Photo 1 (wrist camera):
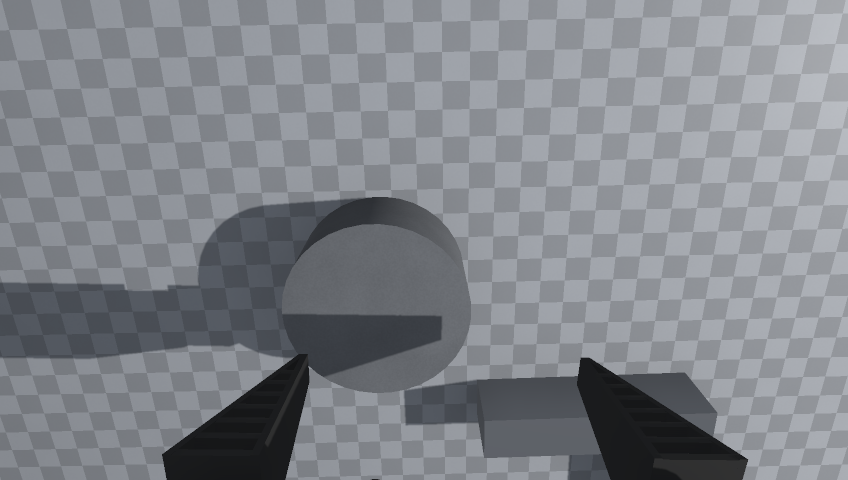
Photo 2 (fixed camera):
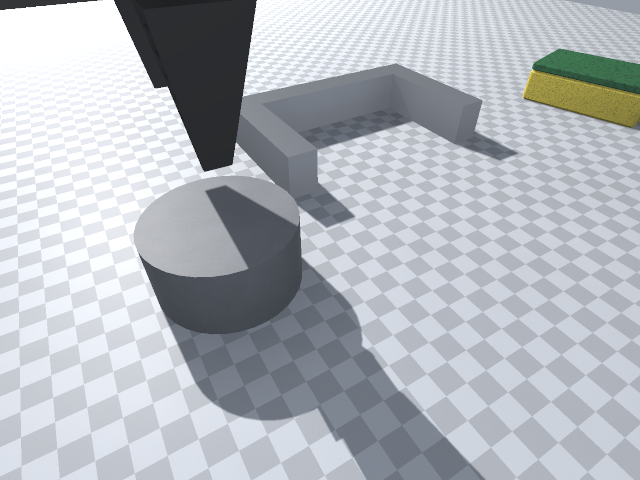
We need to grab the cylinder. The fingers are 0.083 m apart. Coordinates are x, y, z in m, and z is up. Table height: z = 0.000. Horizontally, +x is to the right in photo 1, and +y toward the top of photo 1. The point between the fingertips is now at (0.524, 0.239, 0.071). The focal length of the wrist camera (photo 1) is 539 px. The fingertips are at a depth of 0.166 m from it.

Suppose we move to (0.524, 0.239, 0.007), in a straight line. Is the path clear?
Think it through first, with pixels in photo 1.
Path of the gripper's tip: (444, 369) to (437, 282)
Height above the table: 0.071 m to 0.007 m
After 0.037 m, a finger hits the cylinder at (319, 299).
Answer: No

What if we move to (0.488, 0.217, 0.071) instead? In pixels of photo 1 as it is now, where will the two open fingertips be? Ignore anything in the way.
(201, 427) and (461, 429)

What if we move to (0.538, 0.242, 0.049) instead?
(361, 324) and (601, 327)

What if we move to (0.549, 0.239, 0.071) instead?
(390, 367) and (659, 370)

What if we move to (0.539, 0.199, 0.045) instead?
(369, 418) and (588, 420)
